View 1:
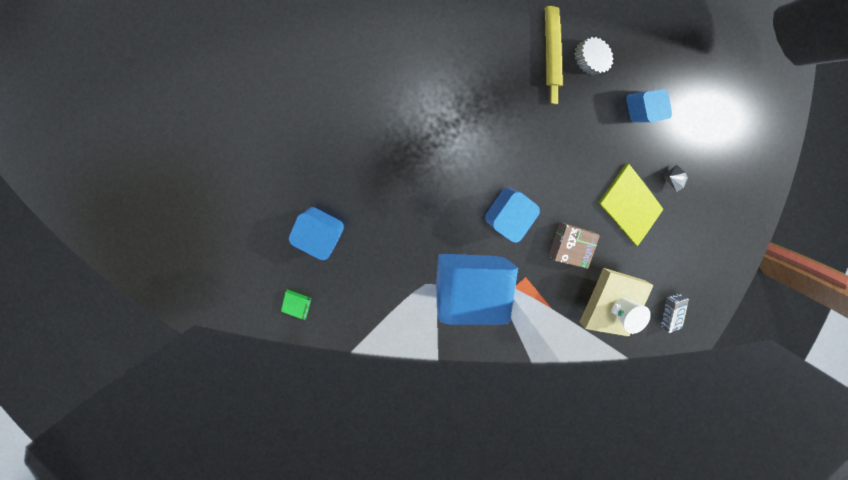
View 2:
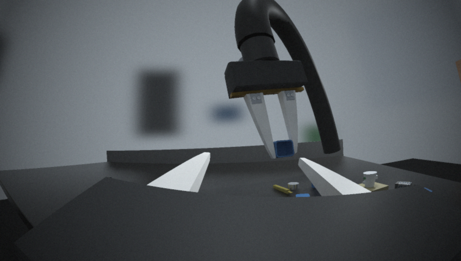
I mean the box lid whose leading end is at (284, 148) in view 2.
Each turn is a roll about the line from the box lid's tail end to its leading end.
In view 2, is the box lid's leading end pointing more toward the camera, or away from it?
toward
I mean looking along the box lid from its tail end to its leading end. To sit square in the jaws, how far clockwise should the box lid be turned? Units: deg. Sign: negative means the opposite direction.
+7
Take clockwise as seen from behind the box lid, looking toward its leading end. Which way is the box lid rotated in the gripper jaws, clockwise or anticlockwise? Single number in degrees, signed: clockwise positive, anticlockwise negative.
-7
